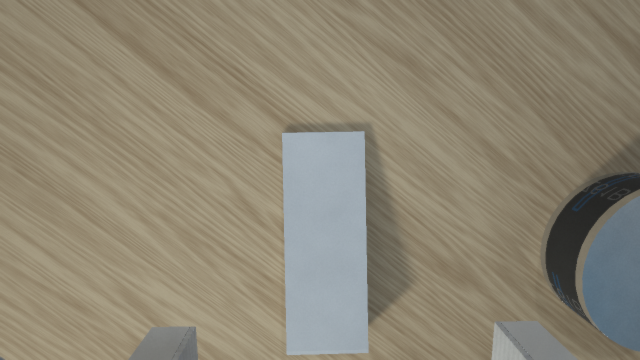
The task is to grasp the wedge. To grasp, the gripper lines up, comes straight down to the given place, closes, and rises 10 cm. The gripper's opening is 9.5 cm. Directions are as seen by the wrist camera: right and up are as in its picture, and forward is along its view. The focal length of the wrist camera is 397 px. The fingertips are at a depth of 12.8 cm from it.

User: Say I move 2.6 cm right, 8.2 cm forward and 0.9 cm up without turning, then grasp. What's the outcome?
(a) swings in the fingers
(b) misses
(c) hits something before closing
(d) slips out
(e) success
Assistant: c

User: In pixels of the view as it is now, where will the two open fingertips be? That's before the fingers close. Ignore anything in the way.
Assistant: [294, 269] and [473, 267]
